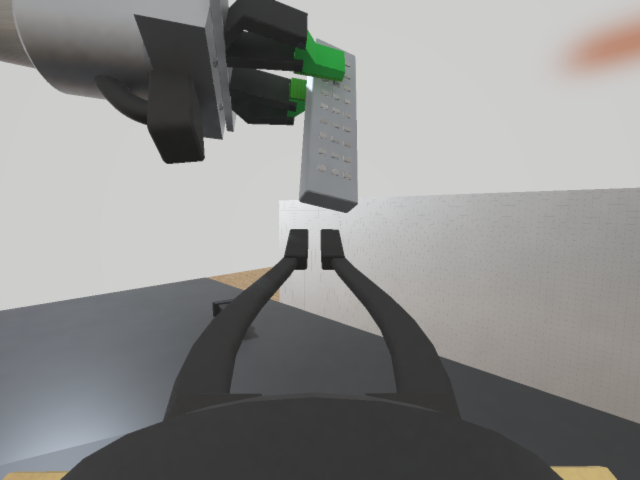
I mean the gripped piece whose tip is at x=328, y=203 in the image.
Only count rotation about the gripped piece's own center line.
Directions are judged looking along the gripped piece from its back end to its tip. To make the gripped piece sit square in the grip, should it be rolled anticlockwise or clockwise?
Clockwise
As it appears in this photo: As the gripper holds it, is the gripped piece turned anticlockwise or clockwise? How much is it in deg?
12 deg clockwise
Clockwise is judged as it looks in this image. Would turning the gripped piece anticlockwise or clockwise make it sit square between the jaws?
Anticlockwise
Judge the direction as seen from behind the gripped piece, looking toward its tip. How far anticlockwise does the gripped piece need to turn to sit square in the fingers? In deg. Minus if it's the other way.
-12
